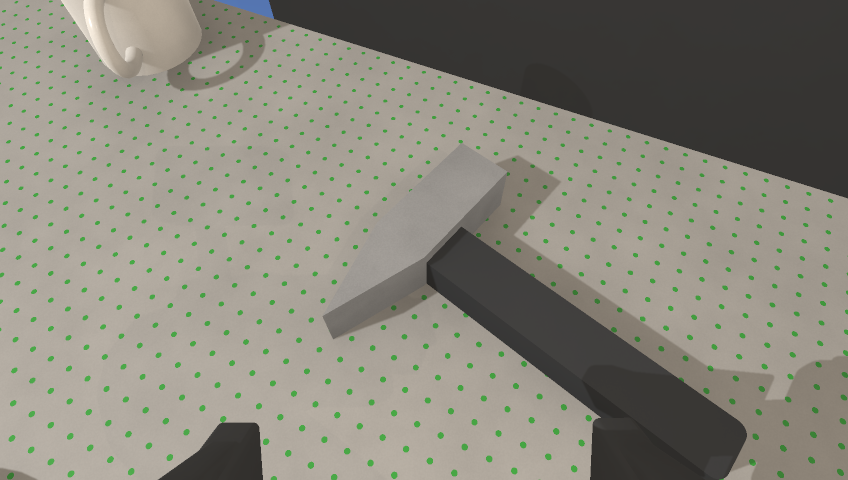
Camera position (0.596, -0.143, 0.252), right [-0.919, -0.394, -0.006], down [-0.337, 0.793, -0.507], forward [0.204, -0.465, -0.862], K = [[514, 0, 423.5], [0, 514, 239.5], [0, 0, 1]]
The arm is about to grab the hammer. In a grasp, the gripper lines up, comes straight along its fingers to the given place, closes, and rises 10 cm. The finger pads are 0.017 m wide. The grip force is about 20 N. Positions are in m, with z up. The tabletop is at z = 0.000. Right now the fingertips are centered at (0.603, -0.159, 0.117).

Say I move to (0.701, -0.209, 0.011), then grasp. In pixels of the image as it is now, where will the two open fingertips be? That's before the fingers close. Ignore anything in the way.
(207, 309) and (366, 307)

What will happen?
A finger hits the hammer on the way in.
